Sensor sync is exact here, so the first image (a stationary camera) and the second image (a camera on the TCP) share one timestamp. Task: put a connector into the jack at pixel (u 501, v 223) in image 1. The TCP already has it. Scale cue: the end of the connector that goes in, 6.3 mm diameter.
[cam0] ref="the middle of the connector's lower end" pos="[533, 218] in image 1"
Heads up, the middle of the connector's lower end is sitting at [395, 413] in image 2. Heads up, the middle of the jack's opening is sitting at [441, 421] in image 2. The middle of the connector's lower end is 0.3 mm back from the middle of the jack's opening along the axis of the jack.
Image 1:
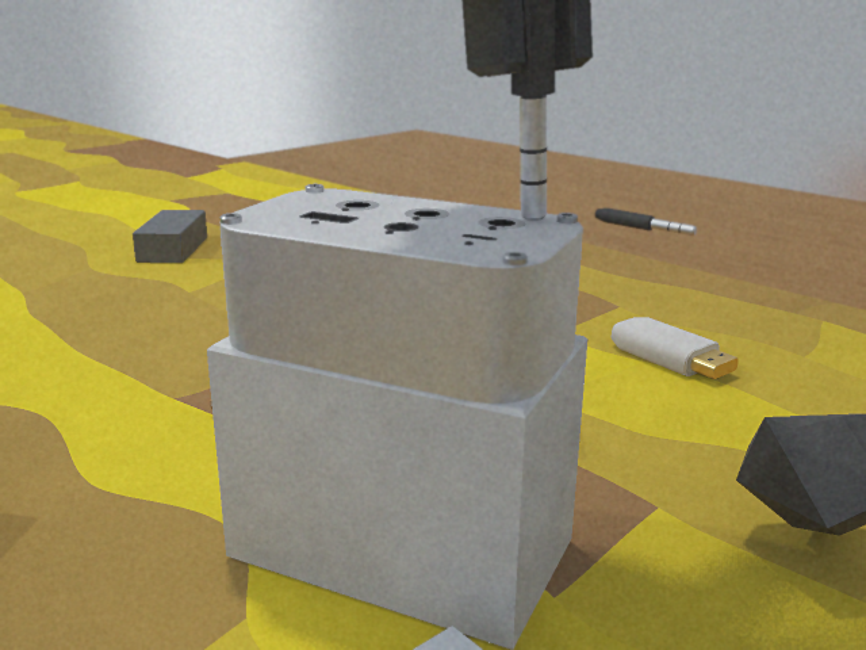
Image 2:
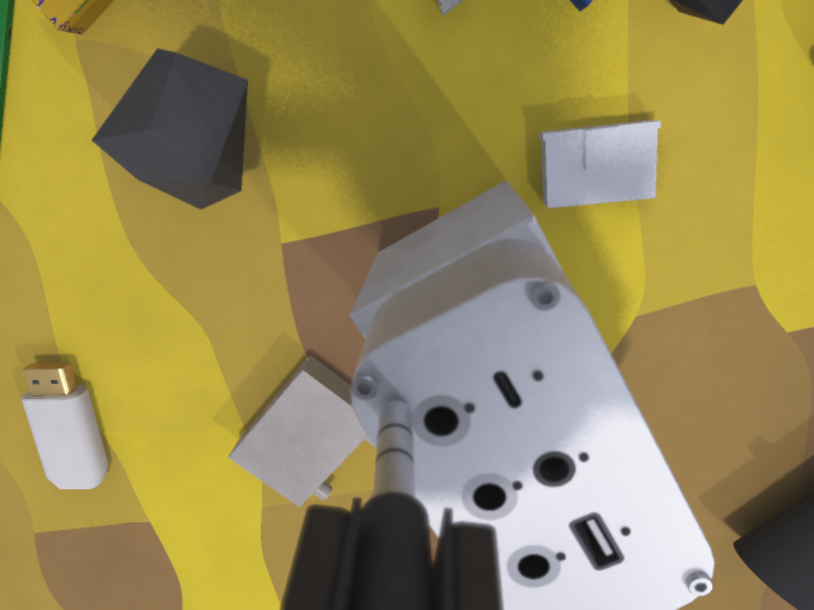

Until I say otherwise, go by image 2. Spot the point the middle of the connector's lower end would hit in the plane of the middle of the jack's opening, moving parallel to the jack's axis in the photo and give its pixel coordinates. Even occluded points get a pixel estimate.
[395, 412]
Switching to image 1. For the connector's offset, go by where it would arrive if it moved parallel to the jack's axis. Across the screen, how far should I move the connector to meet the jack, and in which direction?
7.7 mm to the left
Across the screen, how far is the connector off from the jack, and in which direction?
7.7 mm to the right
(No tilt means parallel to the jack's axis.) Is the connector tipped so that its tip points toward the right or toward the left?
Its tip points toward the right.
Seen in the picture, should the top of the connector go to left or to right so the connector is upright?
right
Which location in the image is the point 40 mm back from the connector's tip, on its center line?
[532, 47]
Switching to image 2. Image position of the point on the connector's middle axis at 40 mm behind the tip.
[392, 576]
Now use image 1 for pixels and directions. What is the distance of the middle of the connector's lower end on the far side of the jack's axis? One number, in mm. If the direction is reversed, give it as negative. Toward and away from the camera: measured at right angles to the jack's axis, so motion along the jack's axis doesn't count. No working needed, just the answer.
4.5
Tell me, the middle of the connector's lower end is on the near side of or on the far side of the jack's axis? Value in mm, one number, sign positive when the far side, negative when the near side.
4.5
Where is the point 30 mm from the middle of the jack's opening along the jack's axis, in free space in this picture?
[506, 94]
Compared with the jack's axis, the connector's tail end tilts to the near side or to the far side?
near side
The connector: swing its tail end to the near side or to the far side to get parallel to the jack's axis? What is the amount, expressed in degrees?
far side, 3°
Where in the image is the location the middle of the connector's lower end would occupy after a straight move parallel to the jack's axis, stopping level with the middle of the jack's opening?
[533, 219]
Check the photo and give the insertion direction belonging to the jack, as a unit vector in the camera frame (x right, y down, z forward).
[-0.01, 0.93, 0.37]
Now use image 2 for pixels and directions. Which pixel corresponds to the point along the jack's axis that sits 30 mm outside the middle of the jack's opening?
[439, 531]
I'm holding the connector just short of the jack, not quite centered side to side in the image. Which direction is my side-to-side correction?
Rightward.
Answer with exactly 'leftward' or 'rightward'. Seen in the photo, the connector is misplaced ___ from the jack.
leftward
